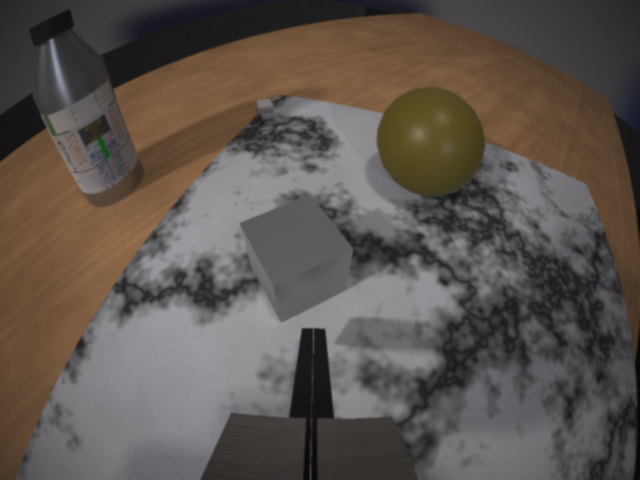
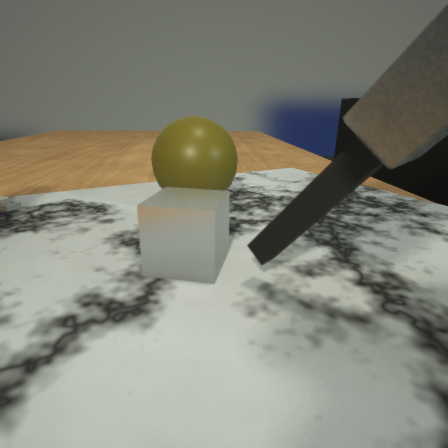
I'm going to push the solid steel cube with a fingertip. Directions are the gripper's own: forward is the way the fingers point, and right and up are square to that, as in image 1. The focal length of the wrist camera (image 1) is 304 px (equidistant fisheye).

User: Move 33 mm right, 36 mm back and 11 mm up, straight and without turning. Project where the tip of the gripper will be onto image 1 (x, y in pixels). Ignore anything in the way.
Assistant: (416, 347)

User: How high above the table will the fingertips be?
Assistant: 51 mm

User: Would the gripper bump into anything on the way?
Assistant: No.

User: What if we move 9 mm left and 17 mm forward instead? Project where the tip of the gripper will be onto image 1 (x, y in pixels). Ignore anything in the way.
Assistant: (294, 326)
